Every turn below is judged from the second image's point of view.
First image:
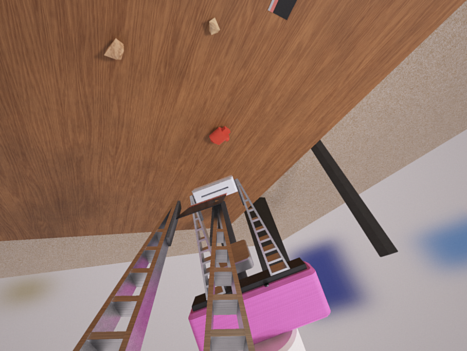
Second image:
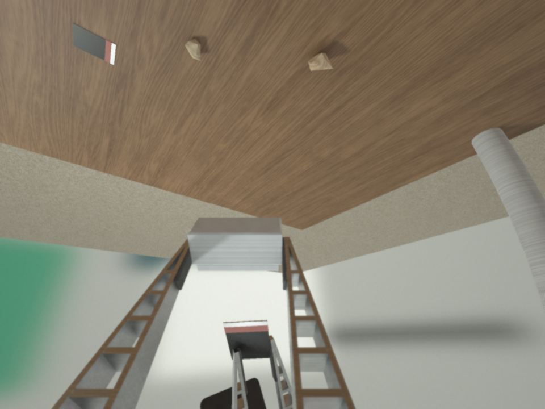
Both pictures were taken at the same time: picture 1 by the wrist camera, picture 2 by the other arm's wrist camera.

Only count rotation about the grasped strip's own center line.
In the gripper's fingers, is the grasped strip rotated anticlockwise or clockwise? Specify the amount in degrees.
20° clockwise

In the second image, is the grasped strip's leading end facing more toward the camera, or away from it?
Toward
